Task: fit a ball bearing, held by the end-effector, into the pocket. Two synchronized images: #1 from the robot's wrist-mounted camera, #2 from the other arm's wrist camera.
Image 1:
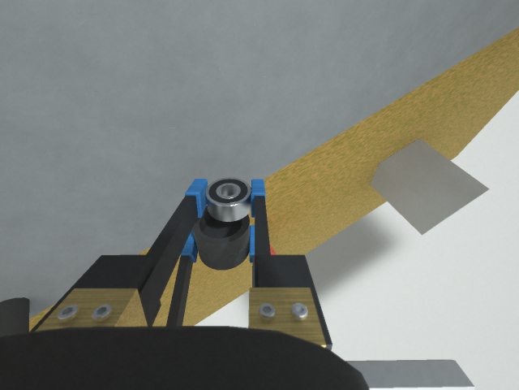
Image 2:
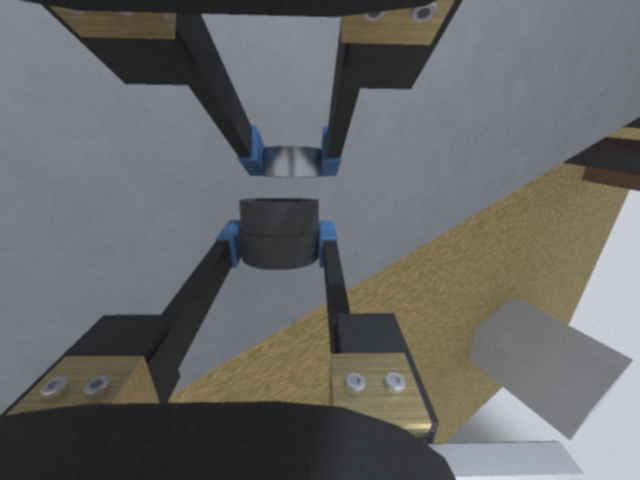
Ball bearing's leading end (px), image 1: (229, 205)
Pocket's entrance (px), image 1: (221, 220)
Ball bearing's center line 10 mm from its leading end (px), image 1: (228, 194)
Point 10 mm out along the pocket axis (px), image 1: (219, 210)
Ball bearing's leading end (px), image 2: (292, 177)
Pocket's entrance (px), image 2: (279, 199)
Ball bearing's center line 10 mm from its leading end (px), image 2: (292, 157)
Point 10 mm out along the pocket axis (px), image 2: (279, 180)
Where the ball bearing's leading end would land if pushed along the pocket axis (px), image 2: (292, 199)
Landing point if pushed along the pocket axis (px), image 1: (230, 217)
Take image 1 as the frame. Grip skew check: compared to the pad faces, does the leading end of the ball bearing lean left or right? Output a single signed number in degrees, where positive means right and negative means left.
0
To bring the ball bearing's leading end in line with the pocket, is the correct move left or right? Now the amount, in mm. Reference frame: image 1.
Left, 7.0 mm
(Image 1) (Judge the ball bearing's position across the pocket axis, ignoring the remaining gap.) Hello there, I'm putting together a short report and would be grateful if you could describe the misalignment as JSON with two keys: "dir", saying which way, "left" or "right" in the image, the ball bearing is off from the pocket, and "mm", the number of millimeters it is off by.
{"dir": "right", "mm": 7.0}
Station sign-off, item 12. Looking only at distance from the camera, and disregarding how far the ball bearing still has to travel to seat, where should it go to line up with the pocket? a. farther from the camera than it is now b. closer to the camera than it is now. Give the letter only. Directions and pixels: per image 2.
b
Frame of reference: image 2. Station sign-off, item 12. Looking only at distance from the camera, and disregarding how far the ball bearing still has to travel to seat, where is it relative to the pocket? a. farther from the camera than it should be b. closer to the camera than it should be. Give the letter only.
a
